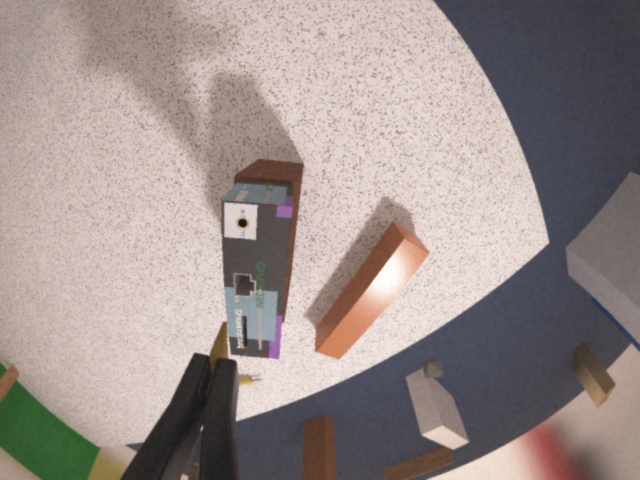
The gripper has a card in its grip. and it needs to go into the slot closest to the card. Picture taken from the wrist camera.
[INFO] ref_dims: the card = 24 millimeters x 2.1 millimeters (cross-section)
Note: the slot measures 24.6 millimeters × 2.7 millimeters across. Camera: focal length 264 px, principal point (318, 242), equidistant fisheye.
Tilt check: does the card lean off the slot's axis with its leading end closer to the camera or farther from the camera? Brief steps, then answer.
If it were straight, the card would be seen about 50° from end-on
It's seen about 32° from end-on
Its tail end leans 50 - 32 = 18° closer to the camera, so its leading end points farther from the camera
So: farther
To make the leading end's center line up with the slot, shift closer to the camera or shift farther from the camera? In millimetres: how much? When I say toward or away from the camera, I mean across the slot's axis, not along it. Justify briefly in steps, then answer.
Leading end at (225, 341), slot at (244, 332)
Gap along the axis ≈ 10.1 mm
Pushed straight in, it lands at (229, 328)
Its miss has a component of 0.1 px closer to the camera
Scale that way ≈ 1.22 px/mm
Offset = 0.1 / 1.22 = 0.1 mm
So: farther, 0.1 mm
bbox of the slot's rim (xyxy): [241, 315, 247, 347]
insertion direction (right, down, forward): [-0.08, -0.44, 0.89]
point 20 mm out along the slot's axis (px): (239, 360)
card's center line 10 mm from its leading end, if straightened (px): (222, 356)
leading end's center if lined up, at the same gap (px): (241, 345)
